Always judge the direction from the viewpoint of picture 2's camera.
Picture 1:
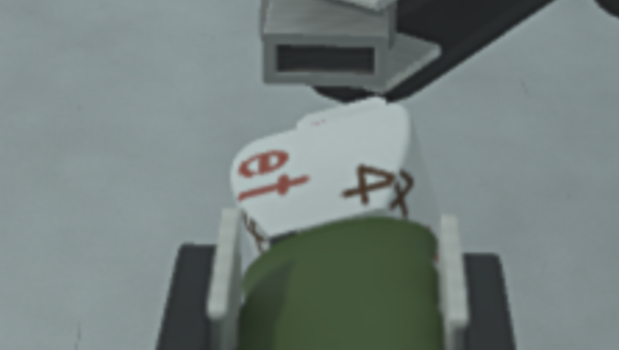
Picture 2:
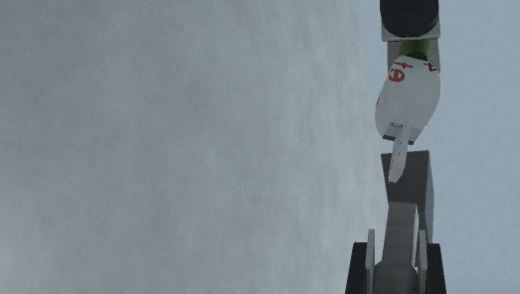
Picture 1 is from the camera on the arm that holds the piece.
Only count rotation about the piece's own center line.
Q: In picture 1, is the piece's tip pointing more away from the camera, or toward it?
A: away
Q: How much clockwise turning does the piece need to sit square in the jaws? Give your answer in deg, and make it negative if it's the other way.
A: -18
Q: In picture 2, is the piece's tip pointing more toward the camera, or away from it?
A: toward
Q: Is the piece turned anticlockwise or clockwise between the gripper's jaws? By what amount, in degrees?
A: clockwise, 18°
